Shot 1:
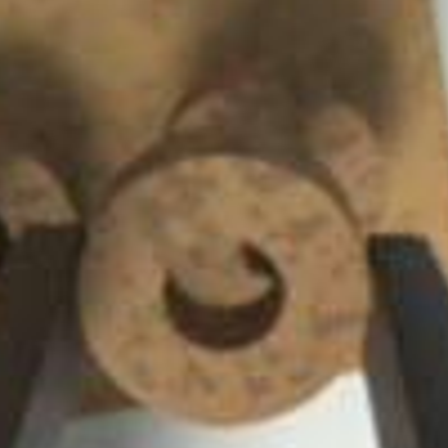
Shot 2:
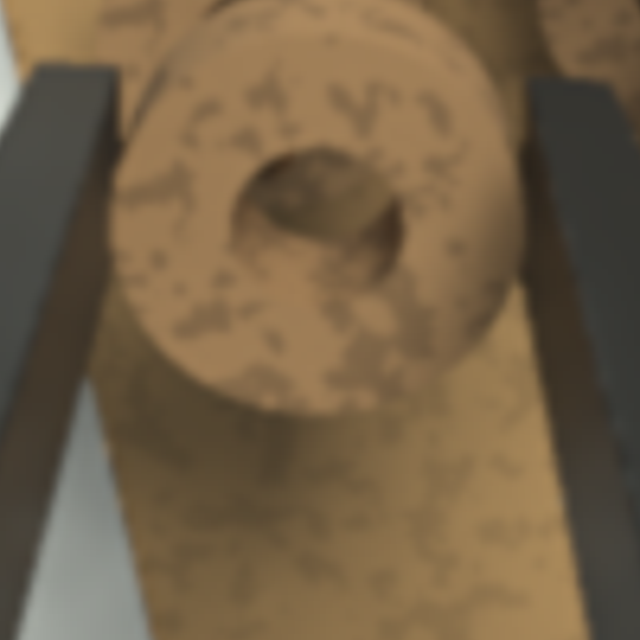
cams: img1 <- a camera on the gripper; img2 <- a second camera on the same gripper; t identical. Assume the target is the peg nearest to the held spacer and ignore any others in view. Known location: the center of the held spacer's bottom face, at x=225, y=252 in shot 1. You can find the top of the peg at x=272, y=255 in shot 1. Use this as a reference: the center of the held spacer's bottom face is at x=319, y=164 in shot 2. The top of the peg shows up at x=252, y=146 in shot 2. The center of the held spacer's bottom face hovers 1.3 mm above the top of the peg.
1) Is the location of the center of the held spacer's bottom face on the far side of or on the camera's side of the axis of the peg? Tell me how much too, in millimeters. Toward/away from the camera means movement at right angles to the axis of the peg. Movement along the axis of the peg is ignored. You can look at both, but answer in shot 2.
0 mm
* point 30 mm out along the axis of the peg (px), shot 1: x=280, y=387
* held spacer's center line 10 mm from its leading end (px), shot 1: x=223, y=290
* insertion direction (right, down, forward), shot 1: [0.01, -0.26, 0.97]
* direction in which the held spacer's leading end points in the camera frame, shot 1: [0.01, -0.26, 0.97]
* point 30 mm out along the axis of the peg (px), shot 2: x=229, y=342
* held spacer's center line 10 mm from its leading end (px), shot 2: x=317, y=222
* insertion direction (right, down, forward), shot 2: [0.01, -0.26, 0.97]
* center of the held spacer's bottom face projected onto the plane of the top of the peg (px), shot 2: x=319, y=157
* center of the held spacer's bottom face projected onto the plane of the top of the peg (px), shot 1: x=225, y=248
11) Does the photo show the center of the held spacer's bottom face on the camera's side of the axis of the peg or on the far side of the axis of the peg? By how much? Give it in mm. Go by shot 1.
1 mm to the camera's side
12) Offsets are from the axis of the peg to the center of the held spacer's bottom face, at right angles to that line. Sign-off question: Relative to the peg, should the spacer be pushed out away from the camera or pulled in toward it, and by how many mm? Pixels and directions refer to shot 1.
Out away from the camera, 1 mm
